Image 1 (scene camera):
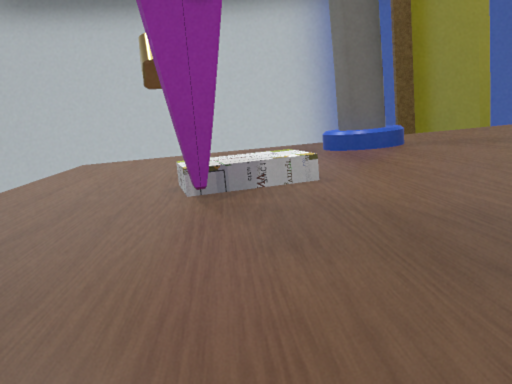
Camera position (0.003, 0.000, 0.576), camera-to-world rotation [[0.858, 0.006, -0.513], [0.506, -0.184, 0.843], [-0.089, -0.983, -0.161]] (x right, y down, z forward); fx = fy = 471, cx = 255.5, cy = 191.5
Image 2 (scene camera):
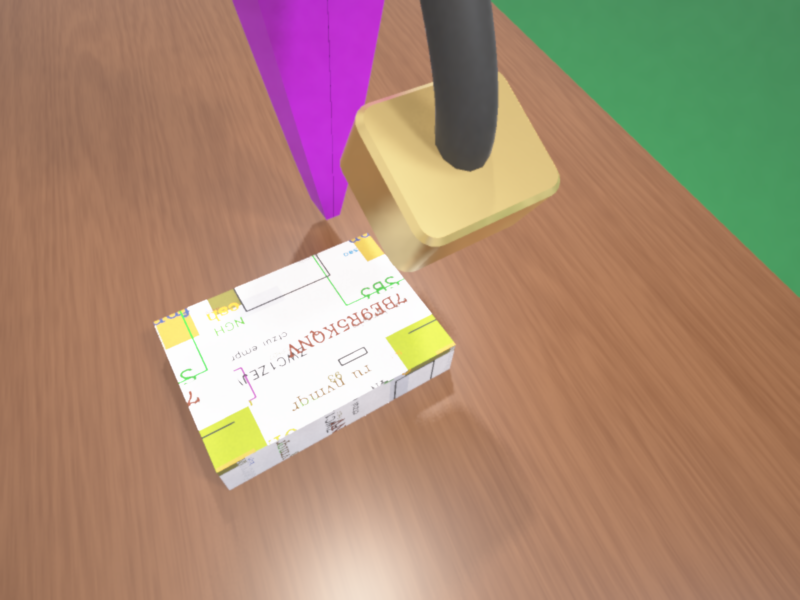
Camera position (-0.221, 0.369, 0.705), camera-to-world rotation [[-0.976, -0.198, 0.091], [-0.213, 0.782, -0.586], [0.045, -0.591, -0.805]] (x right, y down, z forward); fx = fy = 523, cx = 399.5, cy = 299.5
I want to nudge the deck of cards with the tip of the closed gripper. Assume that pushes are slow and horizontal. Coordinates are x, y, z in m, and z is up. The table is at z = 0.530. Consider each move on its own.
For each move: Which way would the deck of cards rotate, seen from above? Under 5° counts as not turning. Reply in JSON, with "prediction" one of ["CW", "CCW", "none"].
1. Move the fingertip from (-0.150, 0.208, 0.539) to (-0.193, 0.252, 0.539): {"prediction": "CW"}
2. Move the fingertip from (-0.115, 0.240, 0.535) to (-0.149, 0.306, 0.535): {"prediction": "CCW"}
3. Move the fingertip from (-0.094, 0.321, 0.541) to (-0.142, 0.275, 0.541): {"prediction": "CW"}
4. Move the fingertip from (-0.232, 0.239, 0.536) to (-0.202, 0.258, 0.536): {"prediction": "none"}
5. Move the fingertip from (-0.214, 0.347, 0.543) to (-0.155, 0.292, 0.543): {"prediction": "CW"}
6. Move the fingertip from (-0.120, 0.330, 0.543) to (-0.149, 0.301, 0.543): {"prediction": "none"}
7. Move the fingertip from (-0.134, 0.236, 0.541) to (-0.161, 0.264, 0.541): {"prediction": "none"}
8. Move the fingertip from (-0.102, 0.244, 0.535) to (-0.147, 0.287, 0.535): {"prediction": "CCW"}
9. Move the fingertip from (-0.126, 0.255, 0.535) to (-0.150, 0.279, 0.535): {"prediction": "CCW"}
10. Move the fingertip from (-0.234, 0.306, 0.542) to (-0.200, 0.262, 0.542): {"prediction": "CCW"}
